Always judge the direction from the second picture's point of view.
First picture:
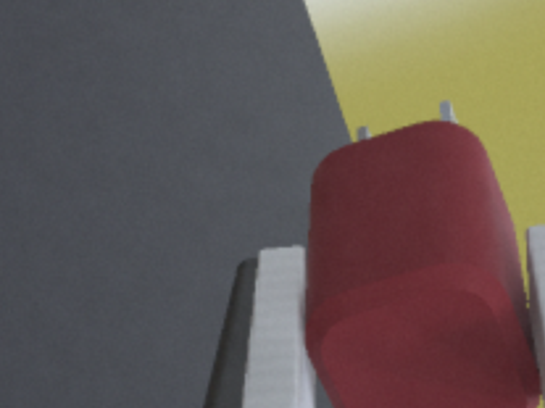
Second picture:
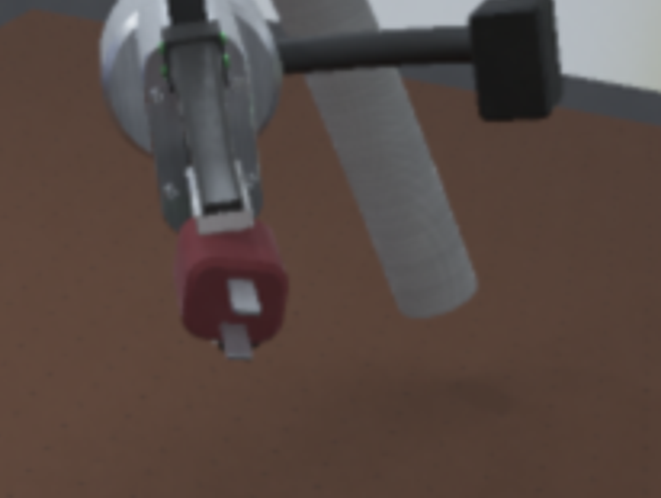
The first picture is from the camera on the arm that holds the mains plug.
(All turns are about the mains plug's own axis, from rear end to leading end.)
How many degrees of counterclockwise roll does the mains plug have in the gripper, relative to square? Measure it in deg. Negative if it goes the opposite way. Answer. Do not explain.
-15
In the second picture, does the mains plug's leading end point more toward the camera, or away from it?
Toward
